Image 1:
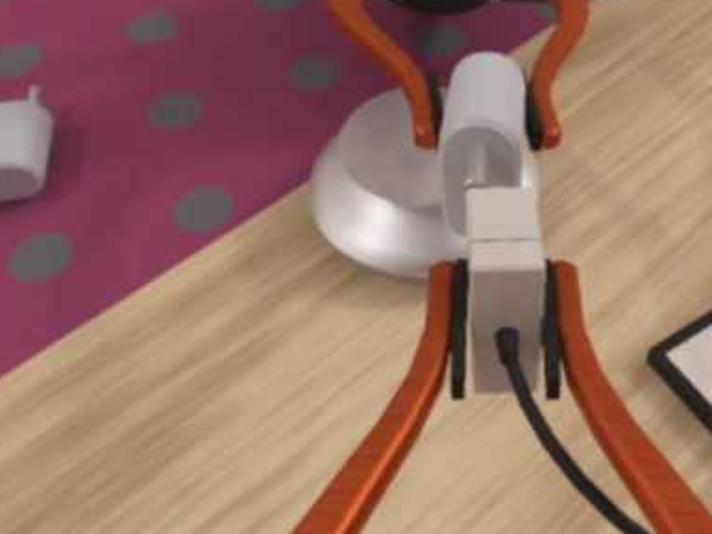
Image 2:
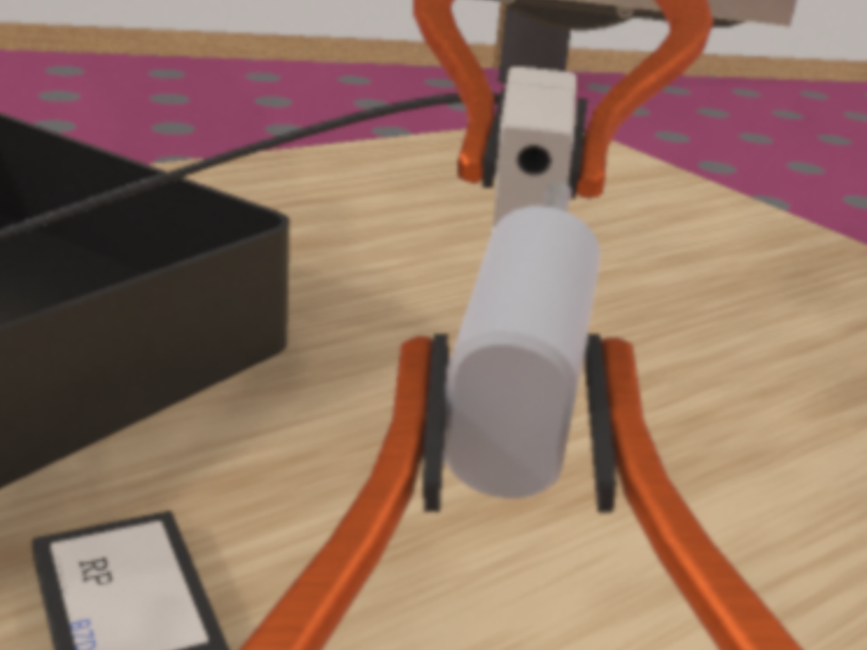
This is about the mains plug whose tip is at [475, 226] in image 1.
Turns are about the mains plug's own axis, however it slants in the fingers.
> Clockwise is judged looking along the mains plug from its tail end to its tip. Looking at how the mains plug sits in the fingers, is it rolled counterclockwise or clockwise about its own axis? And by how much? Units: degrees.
Clockwise, 5°

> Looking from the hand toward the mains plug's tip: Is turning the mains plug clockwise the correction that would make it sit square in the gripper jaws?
No

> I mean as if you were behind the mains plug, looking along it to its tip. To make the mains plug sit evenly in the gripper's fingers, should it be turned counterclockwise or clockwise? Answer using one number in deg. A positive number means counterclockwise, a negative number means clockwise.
5

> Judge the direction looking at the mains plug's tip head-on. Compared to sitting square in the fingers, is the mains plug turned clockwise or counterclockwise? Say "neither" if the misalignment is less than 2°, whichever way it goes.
Counterclockwise
